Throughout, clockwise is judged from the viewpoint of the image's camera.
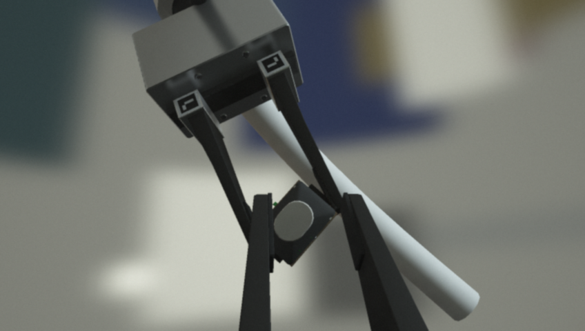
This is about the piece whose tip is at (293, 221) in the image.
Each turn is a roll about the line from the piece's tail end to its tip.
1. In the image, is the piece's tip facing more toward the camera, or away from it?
toward
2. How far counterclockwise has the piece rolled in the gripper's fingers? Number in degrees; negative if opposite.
22
